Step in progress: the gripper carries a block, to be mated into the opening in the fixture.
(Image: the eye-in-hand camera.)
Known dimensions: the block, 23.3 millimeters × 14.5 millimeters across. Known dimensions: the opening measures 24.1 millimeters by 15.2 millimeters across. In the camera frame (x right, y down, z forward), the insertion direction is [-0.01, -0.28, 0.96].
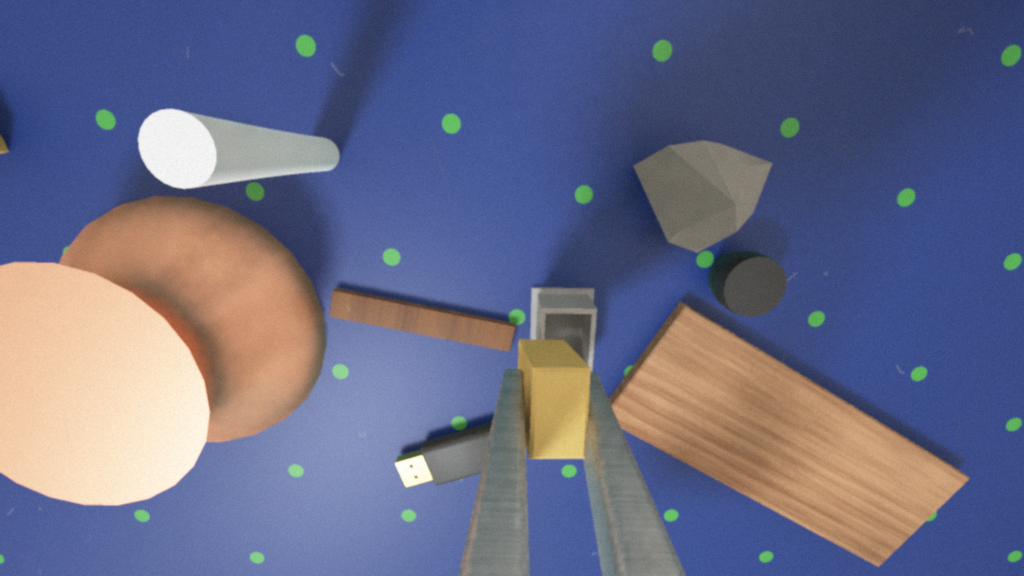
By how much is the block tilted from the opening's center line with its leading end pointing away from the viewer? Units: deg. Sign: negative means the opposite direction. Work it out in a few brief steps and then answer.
Leading end at (539, 374)
30 mm back along its center line: (556, 408)
If it were straight, that would be at (547, 428)
The difference has a component of 16.3 px toward the viewer
At about 3.41 px/mm, that's 16.3 / 3.41 = 4.8 mm
Its rear end leans asin(4.8 / 30) = 9° that way, so its leading end points away from the viewer
So: 9

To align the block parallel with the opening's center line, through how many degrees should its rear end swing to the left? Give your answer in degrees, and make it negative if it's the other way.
7

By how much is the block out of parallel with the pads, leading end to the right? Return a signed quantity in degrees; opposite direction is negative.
-4

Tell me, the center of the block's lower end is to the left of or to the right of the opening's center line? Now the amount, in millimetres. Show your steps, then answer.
Leading end at (539, 374), opening at (566, 347)
Gap along the axis ≈ 6.5 mm
Pushed straight in, it lands at (538, 365)
Its miss has a component of 32.0 px to the left
Scale that way ≈ 2.98 px/mm
Offset = 32.0 / 2.98 = 10.7 mm
So: 10.7 mm left

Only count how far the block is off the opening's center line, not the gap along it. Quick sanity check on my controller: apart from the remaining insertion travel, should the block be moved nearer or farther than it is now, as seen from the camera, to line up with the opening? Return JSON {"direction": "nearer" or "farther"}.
{"direction": "nearer"}

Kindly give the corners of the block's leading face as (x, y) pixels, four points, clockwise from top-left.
(521, 341), (560, 342), (557, 406), (519, 406)

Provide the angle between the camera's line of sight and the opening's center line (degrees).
25

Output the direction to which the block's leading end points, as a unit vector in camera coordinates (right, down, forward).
[-0.09, -0.10, 0.99]
